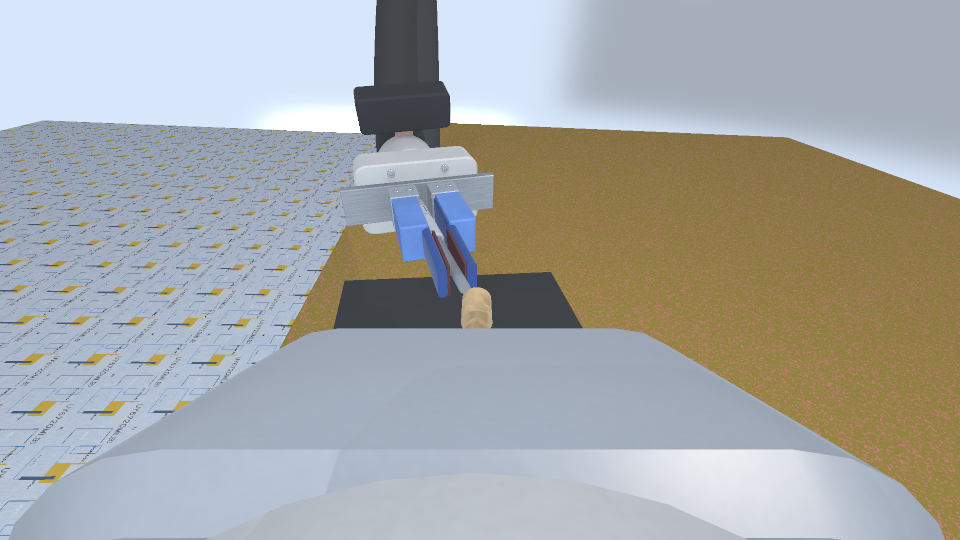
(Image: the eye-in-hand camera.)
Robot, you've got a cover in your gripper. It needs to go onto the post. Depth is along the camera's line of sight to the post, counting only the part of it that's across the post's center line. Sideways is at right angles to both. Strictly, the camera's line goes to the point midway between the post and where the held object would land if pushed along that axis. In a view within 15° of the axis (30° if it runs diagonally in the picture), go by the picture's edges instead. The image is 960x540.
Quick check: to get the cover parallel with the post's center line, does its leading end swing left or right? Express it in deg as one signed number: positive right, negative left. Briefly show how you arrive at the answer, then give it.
Leading end at [476, 298]
10 mm back along its center line: [476, 313]
If it were straight, that would be at [485, 312]
The difference has a component of 7.8 px left
At about 2.49 px/mm, that's 7.8 / 2.49 = 3.1 mm
Its back end leans asin(3.1 / 10) = 18° that way, so its leading end points right
Answer: -18
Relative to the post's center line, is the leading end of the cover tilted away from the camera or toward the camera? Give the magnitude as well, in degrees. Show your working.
Leading end at [476, 298]
10 mm back along its center line: [476, 313]
If it were straight, that would be at [485, 312]
The difference has a component of 2.4 px toward the camera
At about 1.79 px/mm, that's 2.4 / 1.79 = 1.3 mm
Its back end leans asin(1.3 / 10) = 7° that way, so its leading end points away from the camera
Answer: away, 7°
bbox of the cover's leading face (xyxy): [462, 287, 491, 309]
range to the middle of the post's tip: 16.9 cm
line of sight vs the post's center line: 40°
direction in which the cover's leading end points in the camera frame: [0.00, -0.57, 0.82]
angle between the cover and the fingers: 28°
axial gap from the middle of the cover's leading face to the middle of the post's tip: 8.8 mm
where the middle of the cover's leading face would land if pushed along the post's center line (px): [469, 287]
